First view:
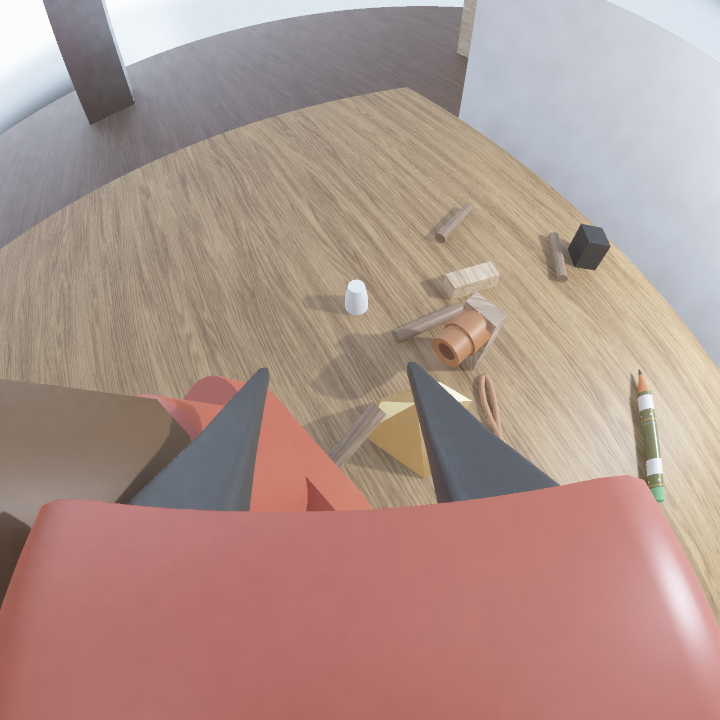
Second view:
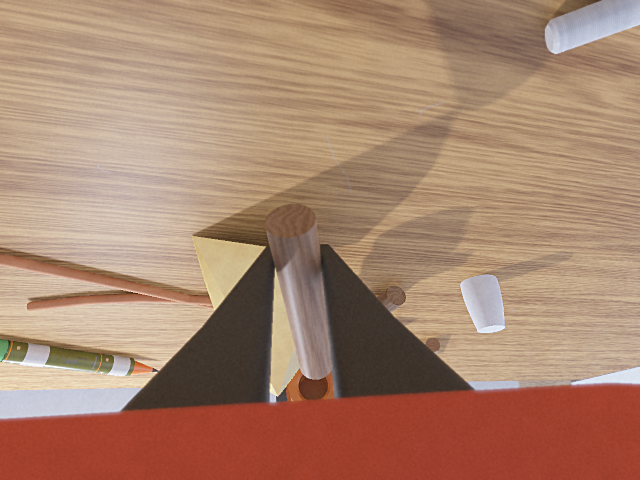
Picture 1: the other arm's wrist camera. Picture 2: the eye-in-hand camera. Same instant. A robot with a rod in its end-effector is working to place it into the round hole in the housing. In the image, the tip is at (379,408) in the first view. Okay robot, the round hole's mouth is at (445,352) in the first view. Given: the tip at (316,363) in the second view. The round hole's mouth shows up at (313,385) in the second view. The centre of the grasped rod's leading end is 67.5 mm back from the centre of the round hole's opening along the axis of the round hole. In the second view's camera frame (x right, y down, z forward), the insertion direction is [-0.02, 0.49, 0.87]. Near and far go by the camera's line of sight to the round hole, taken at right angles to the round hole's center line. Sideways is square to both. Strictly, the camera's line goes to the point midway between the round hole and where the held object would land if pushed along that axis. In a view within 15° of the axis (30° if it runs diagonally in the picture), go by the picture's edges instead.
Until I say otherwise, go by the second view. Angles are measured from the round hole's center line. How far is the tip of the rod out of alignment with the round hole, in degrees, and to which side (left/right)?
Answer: 6 degrees, right
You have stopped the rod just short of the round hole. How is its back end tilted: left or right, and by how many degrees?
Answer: Left, 6°
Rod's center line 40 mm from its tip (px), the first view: (341,453)
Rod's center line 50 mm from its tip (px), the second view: (300,278)
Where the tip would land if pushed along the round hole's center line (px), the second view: (314,391)
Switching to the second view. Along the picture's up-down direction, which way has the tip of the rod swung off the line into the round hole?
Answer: Downward
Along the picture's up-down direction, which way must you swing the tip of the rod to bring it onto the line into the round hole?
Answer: Upward
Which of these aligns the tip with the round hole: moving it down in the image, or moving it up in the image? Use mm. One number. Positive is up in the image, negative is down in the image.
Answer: +3
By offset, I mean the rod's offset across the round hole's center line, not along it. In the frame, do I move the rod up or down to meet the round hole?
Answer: up
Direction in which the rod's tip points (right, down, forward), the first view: [0.65, -0.76, 0.08]
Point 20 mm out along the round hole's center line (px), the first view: (427,368)
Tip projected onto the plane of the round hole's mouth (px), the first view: (445,350)
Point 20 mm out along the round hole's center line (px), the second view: (313,378)
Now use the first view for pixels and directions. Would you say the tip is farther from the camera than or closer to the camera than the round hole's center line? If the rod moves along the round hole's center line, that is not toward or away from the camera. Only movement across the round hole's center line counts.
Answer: Closer
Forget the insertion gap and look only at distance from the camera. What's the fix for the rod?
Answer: Move it away from the camera.
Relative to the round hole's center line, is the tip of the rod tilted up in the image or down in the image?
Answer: Up
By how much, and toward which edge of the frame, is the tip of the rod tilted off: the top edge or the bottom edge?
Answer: 9° toward the top edge
